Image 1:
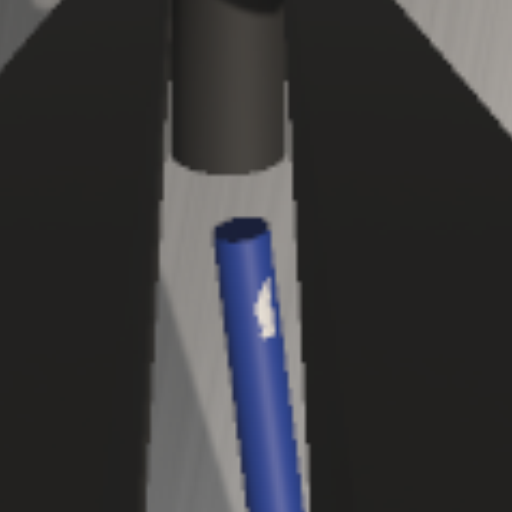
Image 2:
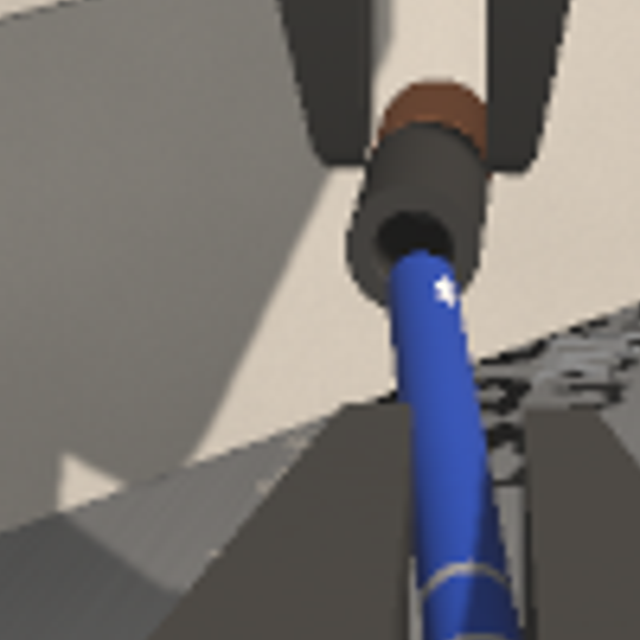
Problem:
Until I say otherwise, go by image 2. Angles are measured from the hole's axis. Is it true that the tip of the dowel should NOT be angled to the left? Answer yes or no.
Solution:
yes
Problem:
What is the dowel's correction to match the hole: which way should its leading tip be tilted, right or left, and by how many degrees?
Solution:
Right, 7 degrees
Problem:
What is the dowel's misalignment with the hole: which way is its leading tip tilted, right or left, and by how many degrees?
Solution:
Left, 7 degrees
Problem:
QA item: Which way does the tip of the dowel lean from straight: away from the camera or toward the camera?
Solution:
The tip leans 2° away from the camera.
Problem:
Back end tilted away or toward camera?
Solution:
toward
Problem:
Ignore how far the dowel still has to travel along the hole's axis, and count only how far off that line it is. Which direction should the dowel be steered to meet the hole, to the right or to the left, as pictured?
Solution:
It should be steered to the left.
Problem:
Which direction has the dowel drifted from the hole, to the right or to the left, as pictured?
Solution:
It has drifted to the right.
